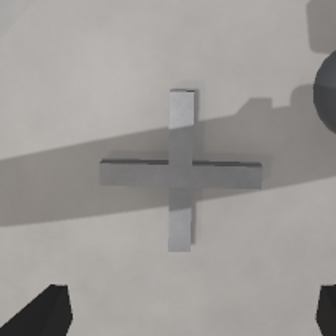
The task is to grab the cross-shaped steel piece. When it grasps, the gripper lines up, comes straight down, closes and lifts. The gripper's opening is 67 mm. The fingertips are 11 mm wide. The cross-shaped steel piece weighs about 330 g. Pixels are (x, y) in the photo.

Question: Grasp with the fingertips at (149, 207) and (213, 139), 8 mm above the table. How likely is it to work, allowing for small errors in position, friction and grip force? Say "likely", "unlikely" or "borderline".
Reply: likely
